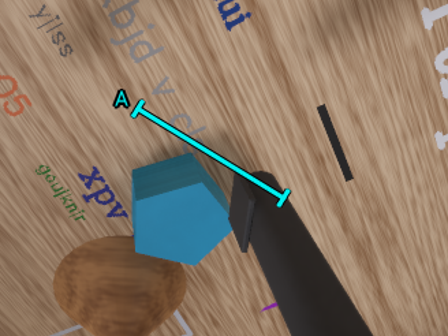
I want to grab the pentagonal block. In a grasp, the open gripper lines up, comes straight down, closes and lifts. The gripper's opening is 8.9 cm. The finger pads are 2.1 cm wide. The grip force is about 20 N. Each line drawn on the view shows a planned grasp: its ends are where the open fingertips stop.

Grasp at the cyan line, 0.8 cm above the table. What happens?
It slips out as the fingers close.
